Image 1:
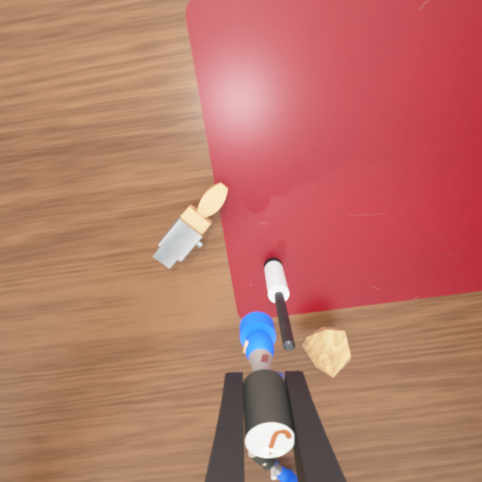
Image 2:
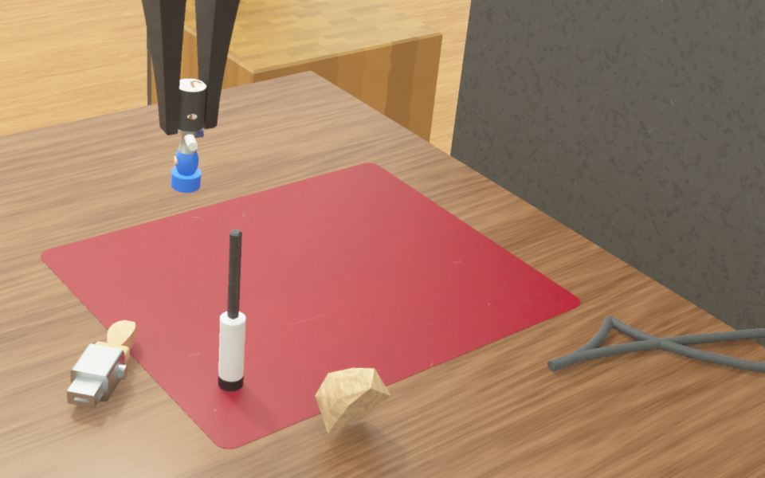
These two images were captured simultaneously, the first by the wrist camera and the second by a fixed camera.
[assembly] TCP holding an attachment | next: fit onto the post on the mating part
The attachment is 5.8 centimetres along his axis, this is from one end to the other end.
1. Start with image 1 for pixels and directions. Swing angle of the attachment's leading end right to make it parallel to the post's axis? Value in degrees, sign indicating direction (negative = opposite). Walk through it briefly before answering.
Leading end at [256, 325]
50 mm back along its center line: [267, 418]
If it were straight, that would be at [263, 415]
The difference has a component of 3.4 px right
At about 3.08 px/mm, that's 3.4 / 3.08 = 1.1 mm
Its back end leans asin(1.1 / 50) = 1° that way, so its leading end points left
Answer: 1

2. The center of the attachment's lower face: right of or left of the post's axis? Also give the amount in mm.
14.1 mm left

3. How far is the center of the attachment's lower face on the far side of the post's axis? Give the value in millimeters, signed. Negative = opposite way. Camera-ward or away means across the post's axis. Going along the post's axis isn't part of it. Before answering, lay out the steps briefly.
Image 1: leading end at [256, 325], post at [289, 347]
Image 2: leading end at [185, 185], post at [236, 231]
Let g be the gap along the axis, d the offset away from image 1's camera, and s the offset to the right in image 1
s ≈ -14.1 mm
In image 1 it looks -11.6 mm out along the axis: 0.62 g + 0.79 d + 0.05 s = -11.6
In image 2 it looks 22.8 mm out along the axis: 0.86 g - 0.42 d + 0.28 s = 22.8
Solving: g = 17.6 mm, d = -27.6 mm
Answer: -27.6
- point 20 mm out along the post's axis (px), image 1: [294, 374]
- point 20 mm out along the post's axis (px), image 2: [237, 197]
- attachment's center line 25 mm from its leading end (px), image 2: [187, 143]
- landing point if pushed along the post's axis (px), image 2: [185, 214]
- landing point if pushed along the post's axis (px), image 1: [255, 305]
